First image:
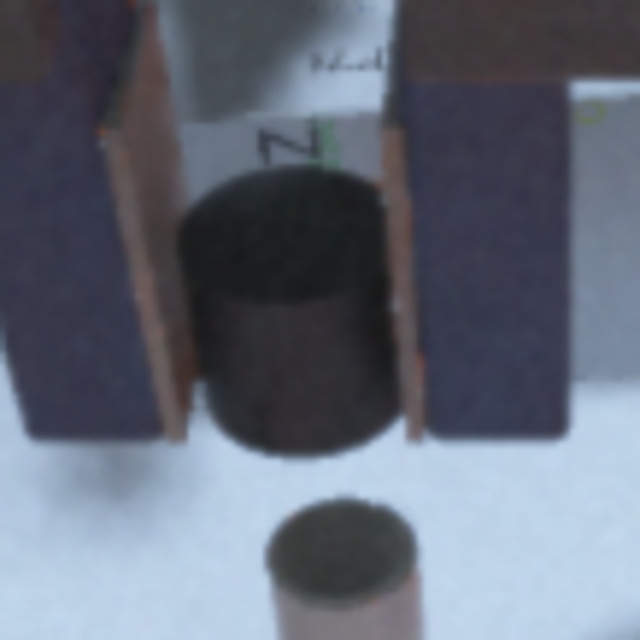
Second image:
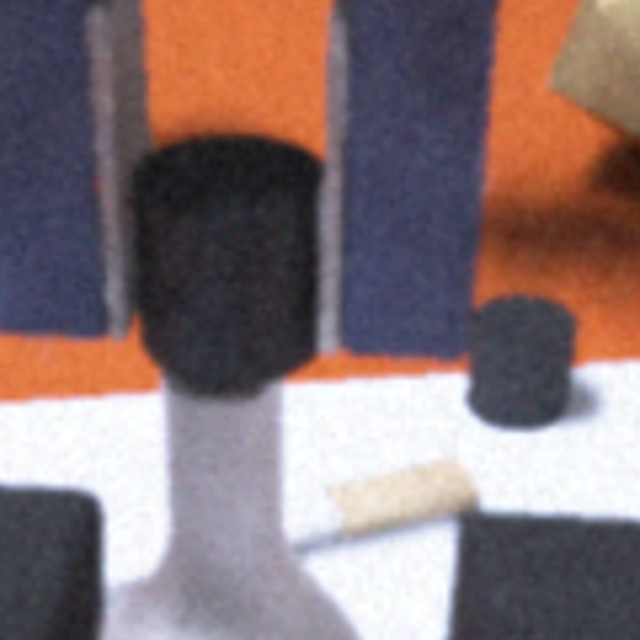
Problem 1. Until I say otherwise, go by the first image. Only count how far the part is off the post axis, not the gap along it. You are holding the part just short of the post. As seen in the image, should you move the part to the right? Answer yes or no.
Yes

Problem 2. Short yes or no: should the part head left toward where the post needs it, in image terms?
No

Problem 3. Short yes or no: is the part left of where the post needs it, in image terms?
Yes

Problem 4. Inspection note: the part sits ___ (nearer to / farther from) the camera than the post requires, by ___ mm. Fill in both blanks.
Farther from, 9.5 mm
